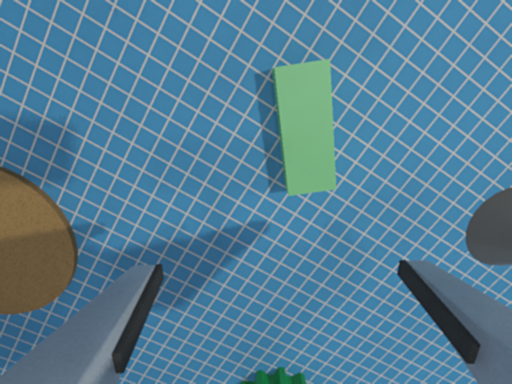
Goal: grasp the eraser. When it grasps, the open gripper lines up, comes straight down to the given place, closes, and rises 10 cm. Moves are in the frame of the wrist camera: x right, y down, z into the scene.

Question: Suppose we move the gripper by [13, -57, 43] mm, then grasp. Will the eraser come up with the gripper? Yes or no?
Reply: Yes

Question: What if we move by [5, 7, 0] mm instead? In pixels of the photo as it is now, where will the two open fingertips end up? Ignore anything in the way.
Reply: [179, 293] and [413, 288]

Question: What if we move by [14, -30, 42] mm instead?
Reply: [223, 179] and [383, 177]

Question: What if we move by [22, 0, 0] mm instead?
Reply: [234, 270] and [467, 266]

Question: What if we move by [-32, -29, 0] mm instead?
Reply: [57, 174] and [294, 172]

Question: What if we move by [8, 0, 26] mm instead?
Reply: [205, 253] and [387, 250]

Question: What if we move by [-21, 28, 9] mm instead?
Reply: [107, 348] and [322, 343]

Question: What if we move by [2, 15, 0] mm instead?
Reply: [171, 321] and [404, 316]
